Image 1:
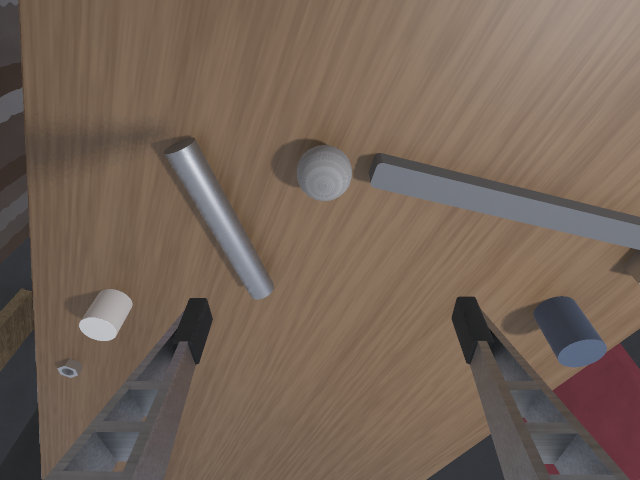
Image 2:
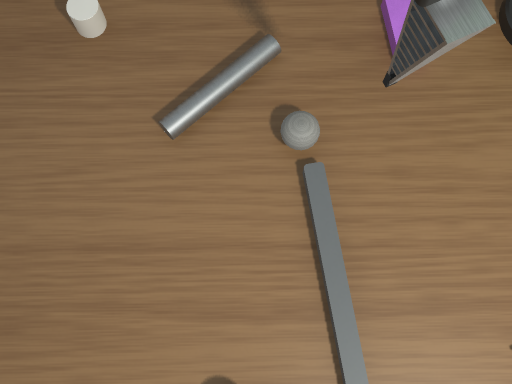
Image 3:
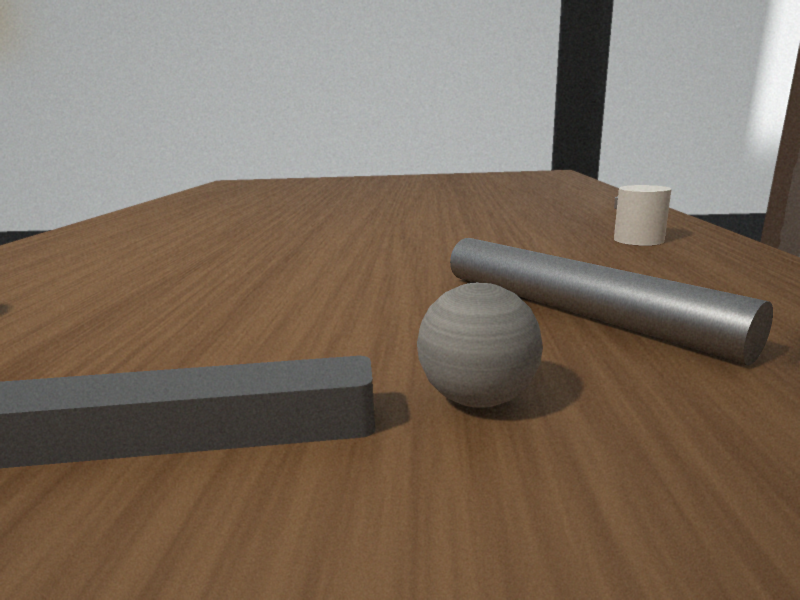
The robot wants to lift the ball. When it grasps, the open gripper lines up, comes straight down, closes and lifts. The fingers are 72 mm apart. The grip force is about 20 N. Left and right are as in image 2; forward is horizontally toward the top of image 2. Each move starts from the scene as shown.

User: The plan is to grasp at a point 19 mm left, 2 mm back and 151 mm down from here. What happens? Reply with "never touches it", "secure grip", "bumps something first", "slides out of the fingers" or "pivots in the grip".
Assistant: slides out of the fingers

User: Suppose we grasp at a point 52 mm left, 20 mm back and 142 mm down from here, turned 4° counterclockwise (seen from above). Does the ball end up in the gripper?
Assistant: No.
